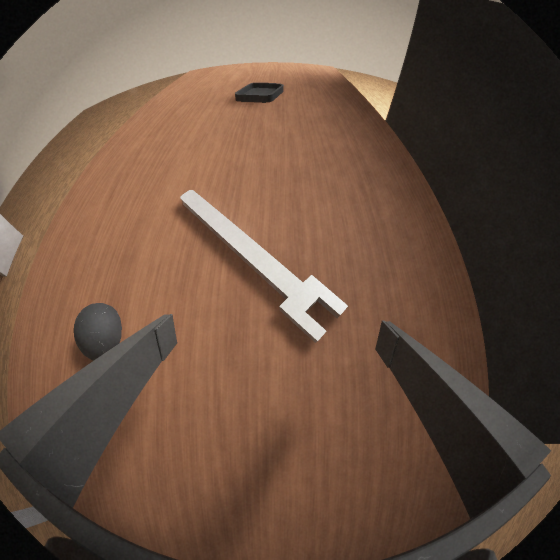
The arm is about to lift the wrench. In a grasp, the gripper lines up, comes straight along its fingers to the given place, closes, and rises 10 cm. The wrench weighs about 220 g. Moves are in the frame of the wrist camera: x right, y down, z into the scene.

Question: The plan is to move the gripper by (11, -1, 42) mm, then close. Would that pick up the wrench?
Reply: No.

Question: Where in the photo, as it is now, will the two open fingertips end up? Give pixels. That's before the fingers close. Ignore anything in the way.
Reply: (218, 314) and (368, 318)
